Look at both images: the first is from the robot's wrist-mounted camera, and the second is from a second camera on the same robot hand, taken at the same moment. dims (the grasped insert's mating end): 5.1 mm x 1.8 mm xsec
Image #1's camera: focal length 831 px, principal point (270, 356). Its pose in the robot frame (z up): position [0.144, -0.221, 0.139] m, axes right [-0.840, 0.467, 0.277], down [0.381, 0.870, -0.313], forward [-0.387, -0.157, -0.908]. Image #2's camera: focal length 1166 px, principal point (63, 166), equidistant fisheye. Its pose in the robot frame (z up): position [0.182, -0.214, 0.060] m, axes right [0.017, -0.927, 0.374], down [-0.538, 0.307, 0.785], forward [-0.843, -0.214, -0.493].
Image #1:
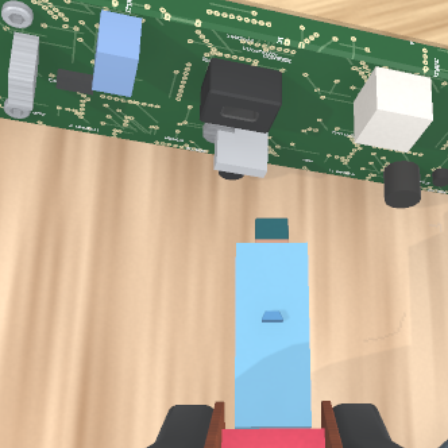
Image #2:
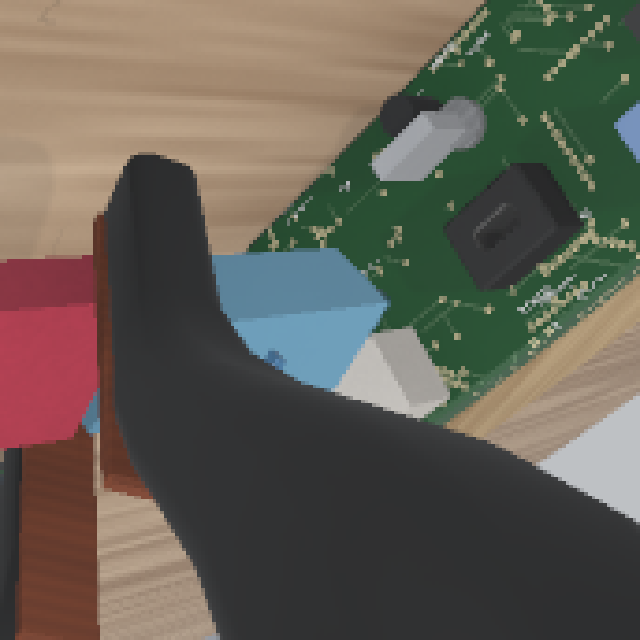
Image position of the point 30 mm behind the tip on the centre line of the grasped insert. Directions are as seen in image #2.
(121, 345)

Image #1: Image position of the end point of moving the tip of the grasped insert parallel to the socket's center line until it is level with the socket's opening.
(273, 97)

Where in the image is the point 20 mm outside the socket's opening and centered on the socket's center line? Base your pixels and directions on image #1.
(236, 220)

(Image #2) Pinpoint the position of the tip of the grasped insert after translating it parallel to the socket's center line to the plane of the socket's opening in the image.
(498, 295)

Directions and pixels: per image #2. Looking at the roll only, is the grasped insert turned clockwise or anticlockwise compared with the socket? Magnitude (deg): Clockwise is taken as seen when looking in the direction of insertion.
anticlockwise, 16 deg

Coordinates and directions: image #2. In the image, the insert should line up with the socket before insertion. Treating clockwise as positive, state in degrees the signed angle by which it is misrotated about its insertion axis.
-16°

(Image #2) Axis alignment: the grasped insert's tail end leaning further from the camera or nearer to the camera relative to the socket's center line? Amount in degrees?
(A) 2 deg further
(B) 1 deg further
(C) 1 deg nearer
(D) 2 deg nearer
A

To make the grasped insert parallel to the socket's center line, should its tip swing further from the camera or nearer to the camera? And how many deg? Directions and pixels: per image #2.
further, 2 deg

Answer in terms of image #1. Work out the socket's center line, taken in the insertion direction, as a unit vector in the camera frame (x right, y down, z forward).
[0.01, -0.94, 0.33]

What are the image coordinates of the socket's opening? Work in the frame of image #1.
(239, 114)

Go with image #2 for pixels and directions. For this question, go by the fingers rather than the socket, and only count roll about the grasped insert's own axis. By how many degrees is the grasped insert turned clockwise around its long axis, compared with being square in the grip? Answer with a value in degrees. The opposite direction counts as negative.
0

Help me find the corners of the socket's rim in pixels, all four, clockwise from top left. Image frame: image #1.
(224, 106), (258, 112), (254, 121), (221, 115)

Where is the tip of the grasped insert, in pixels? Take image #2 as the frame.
(374, 314)

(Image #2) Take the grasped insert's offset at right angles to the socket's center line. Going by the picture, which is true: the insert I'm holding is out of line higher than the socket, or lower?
lower

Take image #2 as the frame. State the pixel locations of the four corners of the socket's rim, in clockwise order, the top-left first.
(473, 234), (508, 202), (520, 221), (484, 253)

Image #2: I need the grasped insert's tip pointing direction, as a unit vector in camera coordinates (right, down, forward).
[0.82, 0.00, 0.58]

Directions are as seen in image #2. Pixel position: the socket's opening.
(496, 228)

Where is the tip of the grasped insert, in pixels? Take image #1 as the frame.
(271, 220)
